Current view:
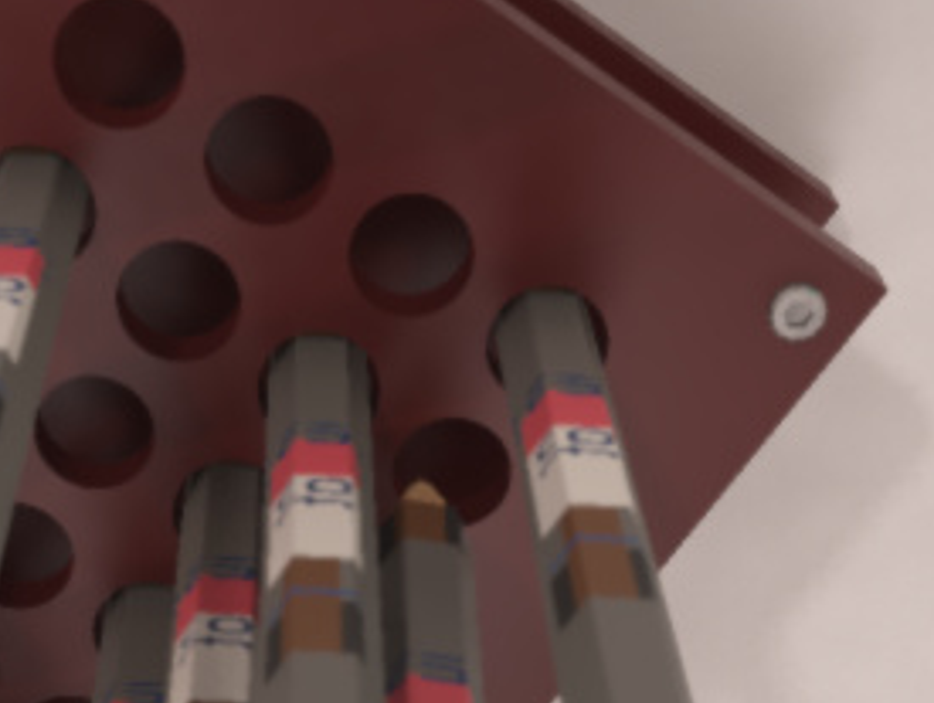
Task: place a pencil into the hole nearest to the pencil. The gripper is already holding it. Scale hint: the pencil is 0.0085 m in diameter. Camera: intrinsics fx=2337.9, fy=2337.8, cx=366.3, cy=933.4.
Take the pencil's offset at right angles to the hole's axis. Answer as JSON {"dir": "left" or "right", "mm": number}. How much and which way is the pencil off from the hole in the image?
{"dir": "left", "mm": 2.8}

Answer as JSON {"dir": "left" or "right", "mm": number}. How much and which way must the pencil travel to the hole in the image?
{"dir": "right", "mm": 2.8}

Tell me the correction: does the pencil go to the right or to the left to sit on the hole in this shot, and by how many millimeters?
To the right, 2.8 millimeters
